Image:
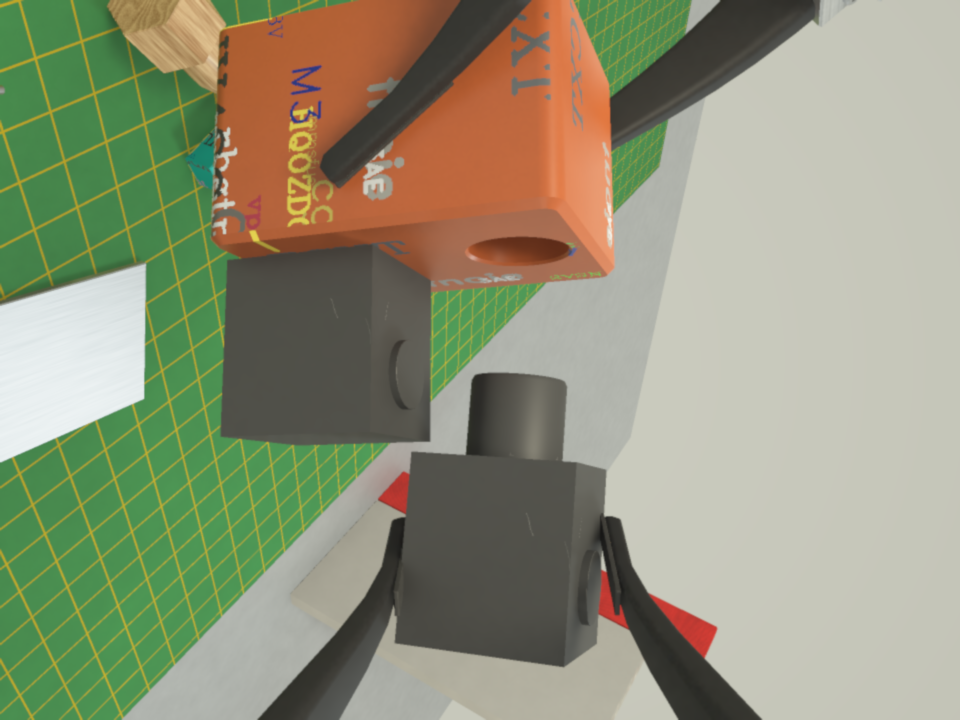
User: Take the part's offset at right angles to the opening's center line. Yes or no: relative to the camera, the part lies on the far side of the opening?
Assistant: Yes
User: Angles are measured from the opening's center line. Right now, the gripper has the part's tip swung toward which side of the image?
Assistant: Right
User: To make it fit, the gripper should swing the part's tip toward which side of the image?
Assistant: Left
